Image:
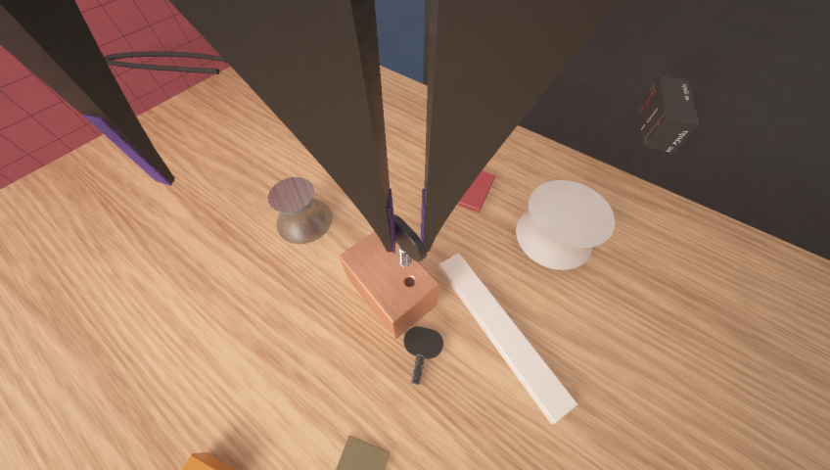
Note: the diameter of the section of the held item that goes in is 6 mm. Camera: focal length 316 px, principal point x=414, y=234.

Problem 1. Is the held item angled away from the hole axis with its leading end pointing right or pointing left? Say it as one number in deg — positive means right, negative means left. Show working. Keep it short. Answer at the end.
Leading end at x=405, y=262
30 mm back along its center line: x=405, y=232
If it were straight, that would be at x=403, y=230
The difference has a component of 2.0 px right
At about 2.29 px/mm, that's 2.0 / 2.29 = 0.9 mm
Its top leans asin(0.9 / 30) = 2° that way, so its leading end points left
So: -2

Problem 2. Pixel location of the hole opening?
x=409, y=281

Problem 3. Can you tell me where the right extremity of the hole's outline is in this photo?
x=415, y=281

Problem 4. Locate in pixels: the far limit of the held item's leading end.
x=405, y=257

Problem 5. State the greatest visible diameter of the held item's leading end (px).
11

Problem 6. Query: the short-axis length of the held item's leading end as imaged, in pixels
10

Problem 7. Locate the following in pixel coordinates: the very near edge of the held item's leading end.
x=405, y=267

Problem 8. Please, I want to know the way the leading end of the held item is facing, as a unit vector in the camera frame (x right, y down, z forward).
[-0.03, 0.50, 0.87]

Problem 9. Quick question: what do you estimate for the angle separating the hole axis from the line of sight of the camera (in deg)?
24

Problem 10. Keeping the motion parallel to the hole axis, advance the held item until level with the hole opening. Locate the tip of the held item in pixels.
x=406, y=281

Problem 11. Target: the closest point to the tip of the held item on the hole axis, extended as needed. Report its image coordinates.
x=409, y=262

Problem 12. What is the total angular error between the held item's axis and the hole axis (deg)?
3
